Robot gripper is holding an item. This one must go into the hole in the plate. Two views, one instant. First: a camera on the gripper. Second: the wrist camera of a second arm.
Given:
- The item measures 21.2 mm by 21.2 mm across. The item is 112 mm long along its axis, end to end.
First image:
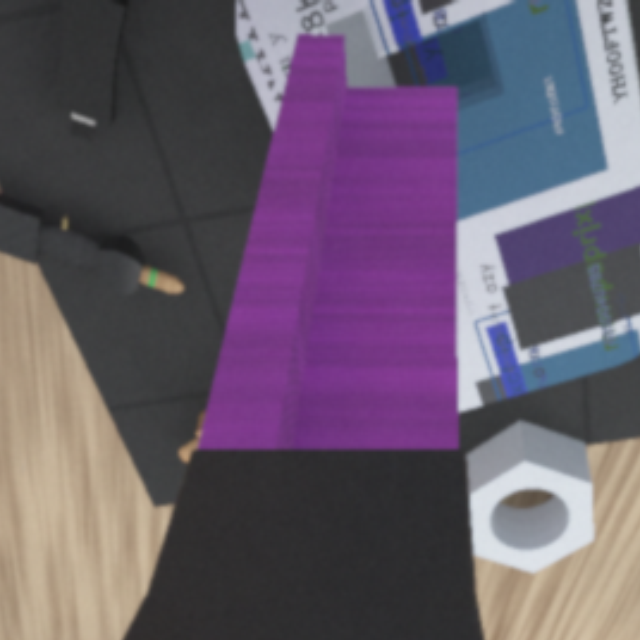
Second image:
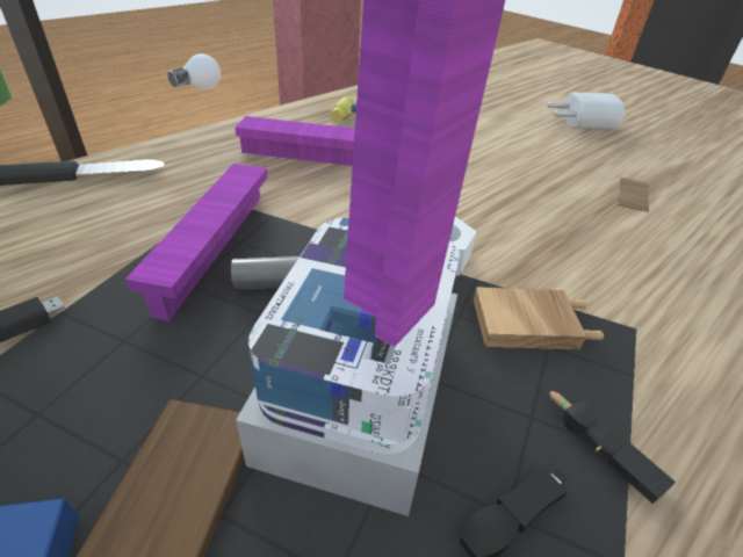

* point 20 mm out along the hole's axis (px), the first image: (416, 141)
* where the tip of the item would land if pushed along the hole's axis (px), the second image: (380, 331)
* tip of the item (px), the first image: (380, 121)
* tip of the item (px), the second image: (383, 307)
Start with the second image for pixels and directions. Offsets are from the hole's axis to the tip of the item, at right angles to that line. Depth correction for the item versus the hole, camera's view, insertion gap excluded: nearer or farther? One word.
farther
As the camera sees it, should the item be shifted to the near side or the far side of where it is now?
the far side
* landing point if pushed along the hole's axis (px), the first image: (381, 94)
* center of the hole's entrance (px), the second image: (363, 326)
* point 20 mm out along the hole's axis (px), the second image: (366, 273)
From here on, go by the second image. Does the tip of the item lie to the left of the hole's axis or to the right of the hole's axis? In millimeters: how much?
right, 5.2 mm
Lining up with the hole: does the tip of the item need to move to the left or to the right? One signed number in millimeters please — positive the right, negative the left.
-5.2
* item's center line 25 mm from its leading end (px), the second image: (393, 232)
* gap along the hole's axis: 9.5 mm
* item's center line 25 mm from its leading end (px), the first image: (371, 209)
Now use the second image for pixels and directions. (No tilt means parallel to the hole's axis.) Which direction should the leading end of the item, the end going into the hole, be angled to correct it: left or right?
right
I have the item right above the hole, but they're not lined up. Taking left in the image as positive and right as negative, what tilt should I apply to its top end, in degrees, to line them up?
2°
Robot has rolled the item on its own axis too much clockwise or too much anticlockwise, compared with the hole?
clockwise
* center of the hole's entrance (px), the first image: (417, 83)
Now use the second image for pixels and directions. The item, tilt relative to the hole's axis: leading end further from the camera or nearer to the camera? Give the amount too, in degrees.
nearer, 1°
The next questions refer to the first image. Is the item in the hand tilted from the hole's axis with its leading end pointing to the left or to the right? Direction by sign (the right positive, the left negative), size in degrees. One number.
1
